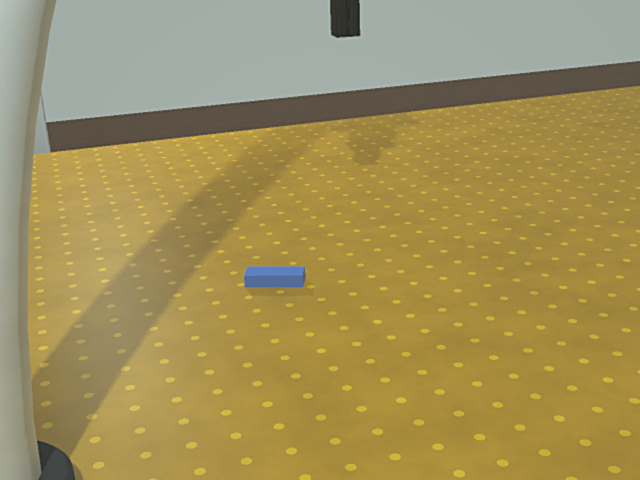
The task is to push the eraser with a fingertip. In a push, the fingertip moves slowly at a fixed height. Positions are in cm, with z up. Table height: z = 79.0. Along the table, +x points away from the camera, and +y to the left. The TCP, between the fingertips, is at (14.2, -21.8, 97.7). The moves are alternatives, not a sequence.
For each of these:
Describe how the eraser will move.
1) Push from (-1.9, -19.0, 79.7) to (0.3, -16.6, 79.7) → It slides, and turns counterclockwise by about 25° (seen from above).
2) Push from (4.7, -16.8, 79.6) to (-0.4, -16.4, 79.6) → It slides, and turns clockwise by about 45° (seen from above).
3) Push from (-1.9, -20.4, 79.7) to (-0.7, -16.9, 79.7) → It slides along with almost no turn.
